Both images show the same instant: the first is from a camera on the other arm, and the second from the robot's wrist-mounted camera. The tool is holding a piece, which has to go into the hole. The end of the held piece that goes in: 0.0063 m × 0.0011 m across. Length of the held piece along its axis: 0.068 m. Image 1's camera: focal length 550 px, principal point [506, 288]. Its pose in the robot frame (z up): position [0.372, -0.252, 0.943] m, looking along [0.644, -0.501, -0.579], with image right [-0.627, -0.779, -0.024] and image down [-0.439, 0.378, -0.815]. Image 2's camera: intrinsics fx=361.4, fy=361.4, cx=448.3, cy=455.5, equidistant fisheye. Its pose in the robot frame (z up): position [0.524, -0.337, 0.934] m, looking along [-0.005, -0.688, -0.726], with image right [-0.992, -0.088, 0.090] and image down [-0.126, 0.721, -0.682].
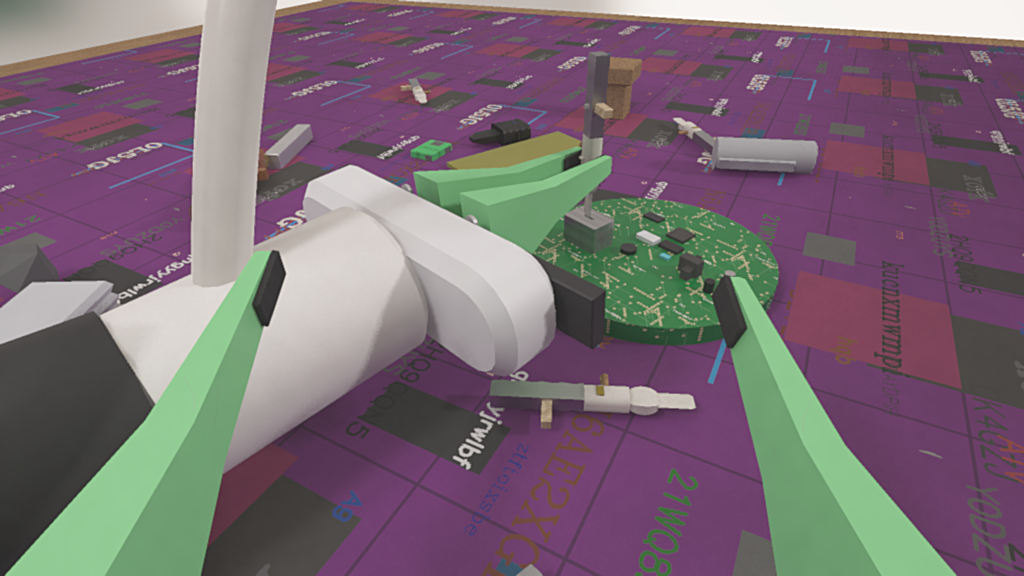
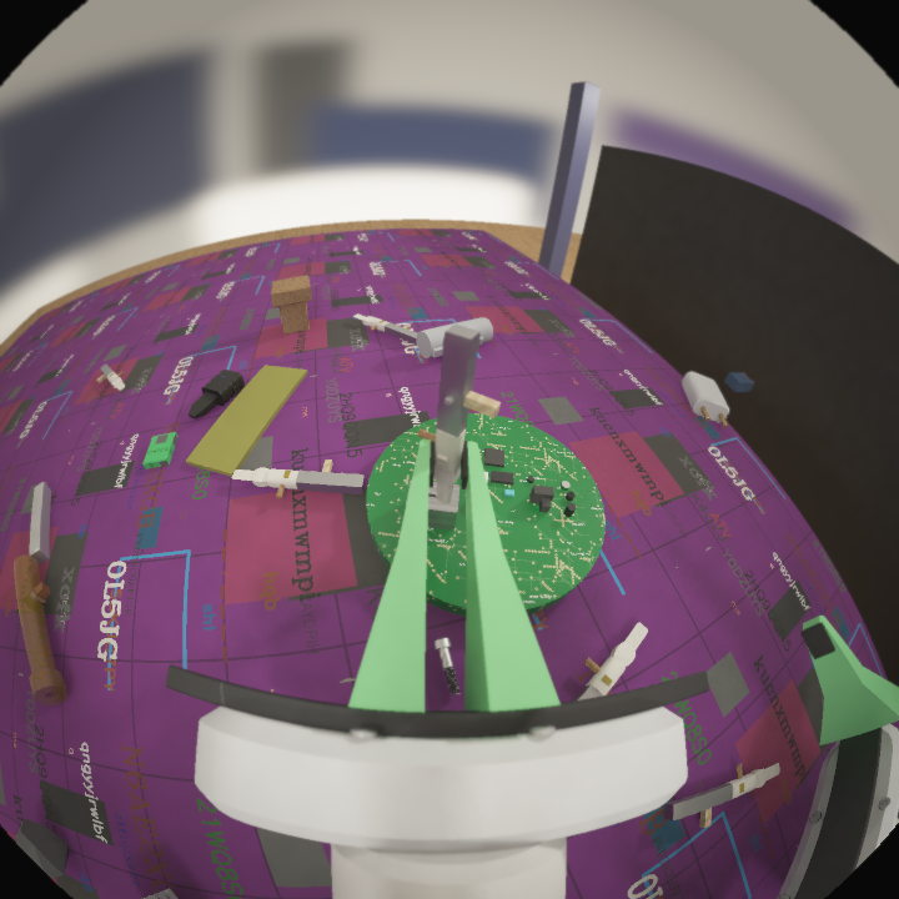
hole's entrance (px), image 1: [589, 217]
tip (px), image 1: [586, 215]
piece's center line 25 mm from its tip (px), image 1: [590, 162]
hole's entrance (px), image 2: [433, 495]
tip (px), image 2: [442, 501]
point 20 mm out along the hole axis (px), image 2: [436, 460]
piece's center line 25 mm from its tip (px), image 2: [448, 454]
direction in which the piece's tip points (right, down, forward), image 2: [-0.09, 0.70, 0.71]
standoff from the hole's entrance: 4.5 mm
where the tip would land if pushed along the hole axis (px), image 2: [441, 508]
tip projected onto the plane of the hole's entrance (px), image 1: [586, 223]
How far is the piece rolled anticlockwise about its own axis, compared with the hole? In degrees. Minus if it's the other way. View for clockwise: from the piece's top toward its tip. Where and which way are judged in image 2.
-23
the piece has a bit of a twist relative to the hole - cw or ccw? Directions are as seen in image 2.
cw
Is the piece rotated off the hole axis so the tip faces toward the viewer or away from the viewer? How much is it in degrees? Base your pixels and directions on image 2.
1° toward
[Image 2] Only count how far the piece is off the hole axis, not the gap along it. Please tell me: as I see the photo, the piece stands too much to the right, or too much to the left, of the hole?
Too much to the right
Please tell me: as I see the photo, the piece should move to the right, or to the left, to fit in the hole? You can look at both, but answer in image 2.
To the left
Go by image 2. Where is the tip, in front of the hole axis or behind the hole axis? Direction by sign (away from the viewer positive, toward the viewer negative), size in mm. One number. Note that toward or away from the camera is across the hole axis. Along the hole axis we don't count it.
-5.8
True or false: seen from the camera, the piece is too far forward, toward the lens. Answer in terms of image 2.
True
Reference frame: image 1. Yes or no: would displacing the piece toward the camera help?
No
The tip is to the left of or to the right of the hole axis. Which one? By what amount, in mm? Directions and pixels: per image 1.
1.1 mm left
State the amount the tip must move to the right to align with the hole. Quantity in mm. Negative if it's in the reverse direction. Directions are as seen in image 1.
+1.1
